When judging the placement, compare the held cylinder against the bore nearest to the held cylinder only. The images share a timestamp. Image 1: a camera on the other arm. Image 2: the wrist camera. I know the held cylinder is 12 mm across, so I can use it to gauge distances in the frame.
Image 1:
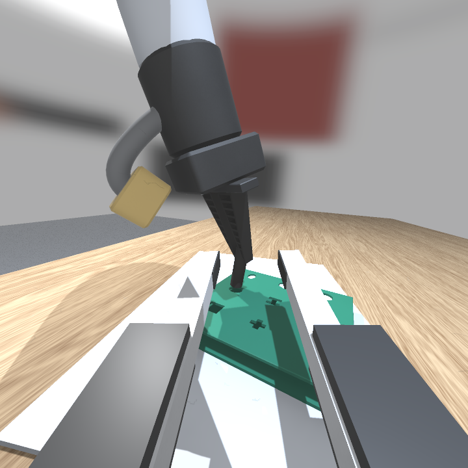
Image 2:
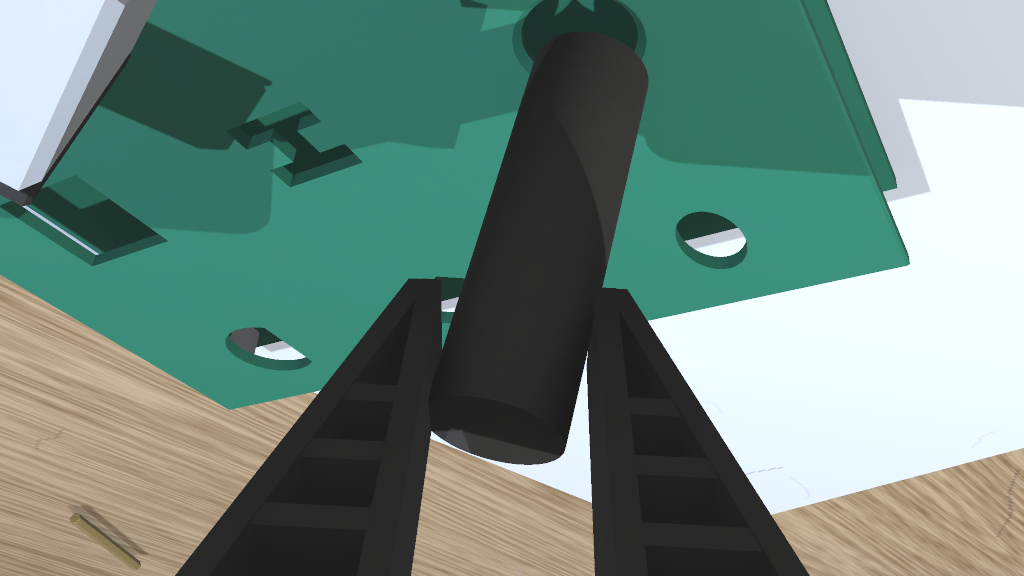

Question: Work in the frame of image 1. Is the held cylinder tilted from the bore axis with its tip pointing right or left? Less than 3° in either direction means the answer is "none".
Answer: left
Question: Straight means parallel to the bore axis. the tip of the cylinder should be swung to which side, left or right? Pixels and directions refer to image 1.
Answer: right
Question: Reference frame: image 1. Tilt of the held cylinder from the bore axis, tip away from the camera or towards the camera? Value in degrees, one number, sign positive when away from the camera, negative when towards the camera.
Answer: +7
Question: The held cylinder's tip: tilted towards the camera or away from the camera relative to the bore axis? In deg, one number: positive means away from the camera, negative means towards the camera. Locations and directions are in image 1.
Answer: +7
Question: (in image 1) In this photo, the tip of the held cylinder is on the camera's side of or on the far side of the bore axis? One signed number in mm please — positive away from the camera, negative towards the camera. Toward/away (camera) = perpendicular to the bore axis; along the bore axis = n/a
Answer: +1.6
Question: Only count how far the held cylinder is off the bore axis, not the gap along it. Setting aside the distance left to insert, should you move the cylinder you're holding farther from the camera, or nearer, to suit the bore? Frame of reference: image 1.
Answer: Nearer
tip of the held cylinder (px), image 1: (236, 284)
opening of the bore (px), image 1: (235, 289)
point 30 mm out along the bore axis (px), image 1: (238, 260)
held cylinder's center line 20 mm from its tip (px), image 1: (239, 267)
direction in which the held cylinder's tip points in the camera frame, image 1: [-0.16, 0.93, 0.34]
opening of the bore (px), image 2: (578, 43)
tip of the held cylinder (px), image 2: (590, 76)
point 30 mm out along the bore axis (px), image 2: (564, 284)
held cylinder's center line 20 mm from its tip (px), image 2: (548, 230)
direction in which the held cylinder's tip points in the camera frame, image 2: [0.24, -0.82, 0.52]
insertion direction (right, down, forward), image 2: [0.08, -0.84, 0.54]
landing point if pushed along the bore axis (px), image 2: (591, 49)
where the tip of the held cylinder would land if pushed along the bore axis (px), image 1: (235, 288)
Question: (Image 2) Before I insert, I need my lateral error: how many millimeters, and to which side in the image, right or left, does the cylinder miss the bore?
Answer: 1.4 mm, right
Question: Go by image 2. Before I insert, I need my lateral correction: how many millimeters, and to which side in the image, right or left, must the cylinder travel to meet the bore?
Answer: 1.4 mm, left
